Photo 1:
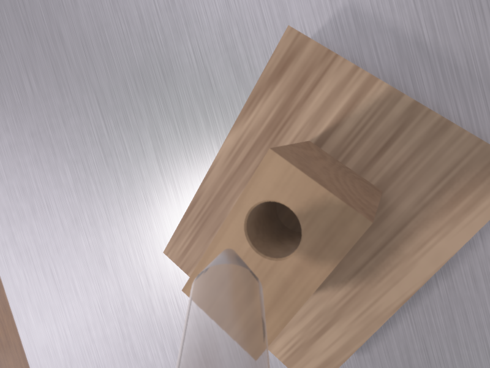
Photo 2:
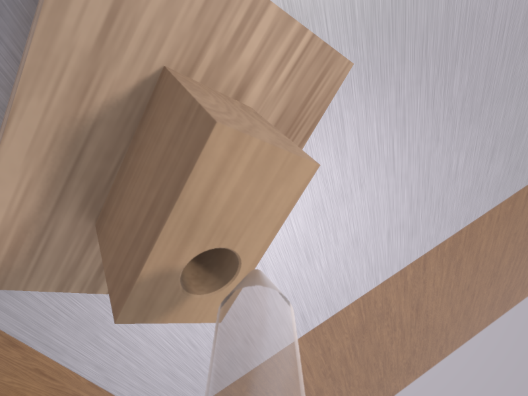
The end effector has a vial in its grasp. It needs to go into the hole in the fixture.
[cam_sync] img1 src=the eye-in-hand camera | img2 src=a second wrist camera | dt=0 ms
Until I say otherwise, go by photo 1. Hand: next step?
Tilt the vial's rear end 25.4° left and 13.0° up in the image, pivoting on its tip. Move the vial 15 mm right and 8 mm up in the image. Then guide it straight in.
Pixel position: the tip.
(228, 254)
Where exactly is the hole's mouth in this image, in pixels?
(272, 230)
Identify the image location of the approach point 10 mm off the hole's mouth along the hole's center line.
(264, 237)
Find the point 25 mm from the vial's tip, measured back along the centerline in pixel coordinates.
(227, 293)
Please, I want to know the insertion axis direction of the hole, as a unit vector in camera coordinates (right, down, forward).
[0.43, -0.16, 0.89]
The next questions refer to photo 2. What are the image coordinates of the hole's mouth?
(211, 273)
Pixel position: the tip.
(256, 276)
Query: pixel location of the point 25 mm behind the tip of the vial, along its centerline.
(255, 317)
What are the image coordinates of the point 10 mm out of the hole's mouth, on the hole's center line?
(219, 289)
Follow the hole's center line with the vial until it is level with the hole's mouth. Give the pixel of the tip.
(239, 250)
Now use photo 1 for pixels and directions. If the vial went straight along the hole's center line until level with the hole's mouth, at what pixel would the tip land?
(244, 242)
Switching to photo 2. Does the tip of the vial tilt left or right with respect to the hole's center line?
Right
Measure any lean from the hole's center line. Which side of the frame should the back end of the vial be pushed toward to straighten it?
Right
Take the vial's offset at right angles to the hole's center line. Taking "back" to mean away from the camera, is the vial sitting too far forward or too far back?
too far forward
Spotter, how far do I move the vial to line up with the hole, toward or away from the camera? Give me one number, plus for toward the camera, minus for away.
-4 mm
